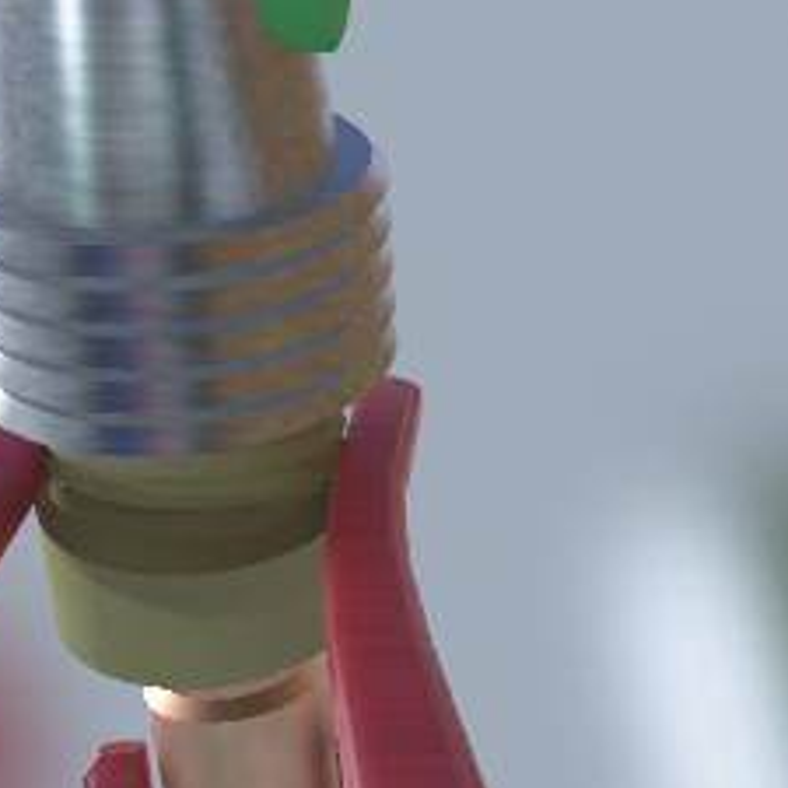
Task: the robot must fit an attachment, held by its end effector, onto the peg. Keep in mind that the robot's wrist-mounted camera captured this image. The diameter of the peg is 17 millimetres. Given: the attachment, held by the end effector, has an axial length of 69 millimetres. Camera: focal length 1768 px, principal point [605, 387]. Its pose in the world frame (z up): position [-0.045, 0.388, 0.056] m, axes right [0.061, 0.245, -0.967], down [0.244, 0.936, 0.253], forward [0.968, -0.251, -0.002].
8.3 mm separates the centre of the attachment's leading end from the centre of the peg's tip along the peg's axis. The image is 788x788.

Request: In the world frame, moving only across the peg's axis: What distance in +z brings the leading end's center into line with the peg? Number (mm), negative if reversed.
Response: -0.3
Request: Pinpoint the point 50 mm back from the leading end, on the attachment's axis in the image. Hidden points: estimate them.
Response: [153, 54]
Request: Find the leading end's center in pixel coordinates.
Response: [213, 594]
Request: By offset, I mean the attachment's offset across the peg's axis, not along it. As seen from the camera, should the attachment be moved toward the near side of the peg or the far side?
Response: far
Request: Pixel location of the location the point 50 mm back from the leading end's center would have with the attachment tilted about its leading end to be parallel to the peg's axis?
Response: [113, 34]
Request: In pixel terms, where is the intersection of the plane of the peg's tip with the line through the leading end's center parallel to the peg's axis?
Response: [228, 674]
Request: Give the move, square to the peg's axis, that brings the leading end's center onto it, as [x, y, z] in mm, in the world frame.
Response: [2.2, -1.6, -0.3]
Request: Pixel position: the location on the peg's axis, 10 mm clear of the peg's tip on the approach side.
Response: [217, 562]
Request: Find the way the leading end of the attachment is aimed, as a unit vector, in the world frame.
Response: [0.69, 0.69, 0.24]
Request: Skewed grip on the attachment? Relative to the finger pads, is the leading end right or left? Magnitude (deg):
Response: 0.0°
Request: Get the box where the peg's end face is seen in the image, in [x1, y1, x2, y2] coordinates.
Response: [157, 621, 309, 699]
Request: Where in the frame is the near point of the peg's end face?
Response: [240, 696]
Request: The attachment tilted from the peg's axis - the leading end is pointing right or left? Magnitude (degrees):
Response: left, 3.1°
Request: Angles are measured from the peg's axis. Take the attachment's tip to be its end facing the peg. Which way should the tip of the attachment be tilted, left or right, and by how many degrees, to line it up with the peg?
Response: Right, 3.1 degrees
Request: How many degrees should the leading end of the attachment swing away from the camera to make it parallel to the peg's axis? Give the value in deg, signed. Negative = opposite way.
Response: -8.6
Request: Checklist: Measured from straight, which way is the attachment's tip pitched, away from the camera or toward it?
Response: The tip is pitched 8.6° away from the camera.
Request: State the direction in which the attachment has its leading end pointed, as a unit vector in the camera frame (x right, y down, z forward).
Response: [-0.02, 0.87, 0.49]
